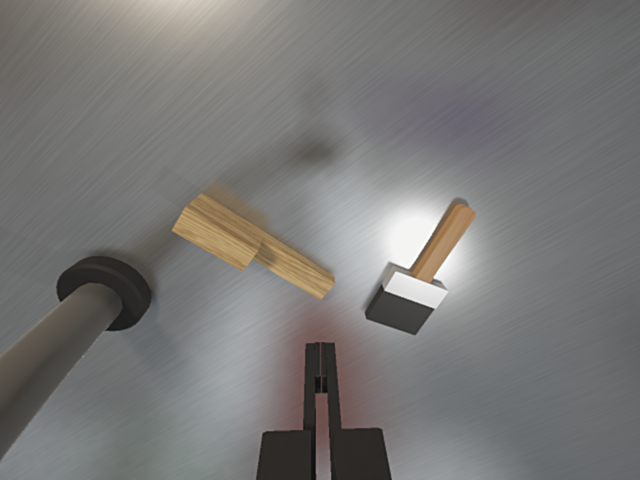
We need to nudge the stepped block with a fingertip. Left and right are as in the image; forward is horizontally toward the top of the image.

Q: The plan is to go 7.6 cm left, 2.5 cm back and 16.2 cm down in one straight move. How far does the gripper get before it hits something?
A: About 17.5 cm
